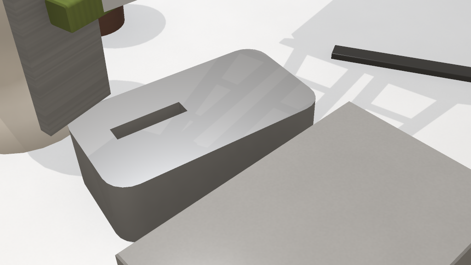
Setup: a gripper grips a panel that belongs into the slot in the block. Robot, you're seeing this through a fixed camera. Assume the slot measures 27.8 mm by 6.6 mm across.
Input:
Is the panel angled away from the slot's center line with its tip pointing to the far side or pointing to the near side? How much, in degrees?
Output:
Far side, 4°

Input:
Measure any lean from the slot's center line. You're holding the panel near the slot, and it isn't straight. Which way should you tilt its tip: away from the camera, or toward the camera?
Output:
toward

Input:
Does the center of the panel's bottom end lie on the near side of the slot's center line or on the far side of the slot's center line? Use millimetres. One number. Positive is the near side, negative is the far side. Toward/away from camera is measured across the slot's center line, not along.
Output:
6.2

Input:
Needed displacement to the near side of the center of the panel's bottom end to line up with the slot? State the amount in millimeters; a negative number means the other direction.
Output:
-6.2

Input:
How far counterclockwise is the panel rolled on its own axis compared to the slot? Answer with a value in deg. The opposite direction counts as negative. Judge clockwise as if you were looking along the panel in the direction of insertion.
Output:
21

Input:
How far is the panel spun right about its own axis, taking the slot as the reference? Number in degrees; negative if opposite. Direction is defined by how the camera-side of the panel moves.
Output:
21

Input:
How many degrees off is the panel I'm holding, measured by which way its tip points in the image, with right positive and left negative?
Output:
-2°
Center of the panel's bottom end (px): (77, 111)
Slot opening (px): (149, 120)
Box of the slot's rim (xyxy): [109, 101, 187, 139]
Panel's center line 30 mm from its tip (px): (59, 34)
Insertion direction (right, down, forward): [0.02, 0.76, 0.65]
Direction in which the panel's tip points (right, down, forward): [-0.03, 0.72, 0.69]
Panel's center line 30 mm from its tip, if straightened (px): (56, 31)
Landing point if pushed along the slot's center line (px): (85, 144)
